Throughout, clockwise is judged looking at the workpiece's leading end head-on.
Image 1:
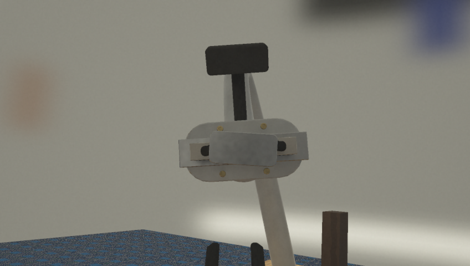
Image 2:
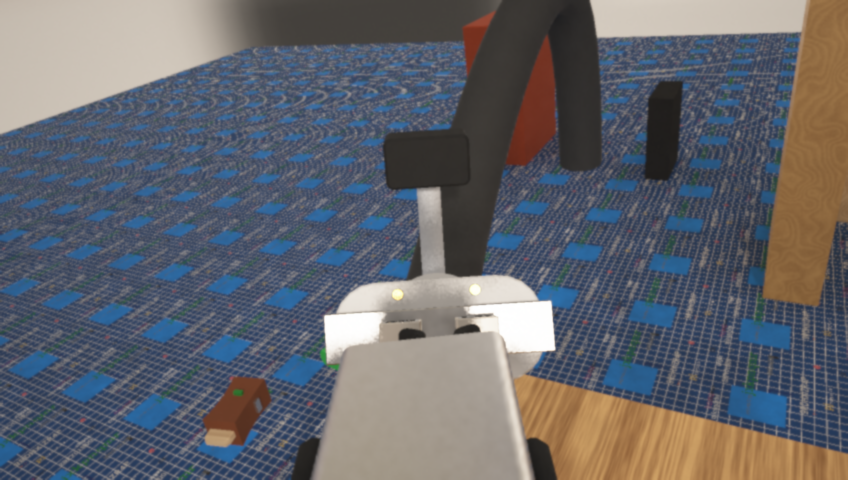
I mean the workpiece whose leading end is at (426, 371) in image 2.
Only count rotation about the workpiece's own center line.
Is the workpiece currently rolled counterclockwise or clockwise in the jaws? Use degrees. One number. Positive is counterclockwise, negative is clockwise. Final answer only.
-7.2
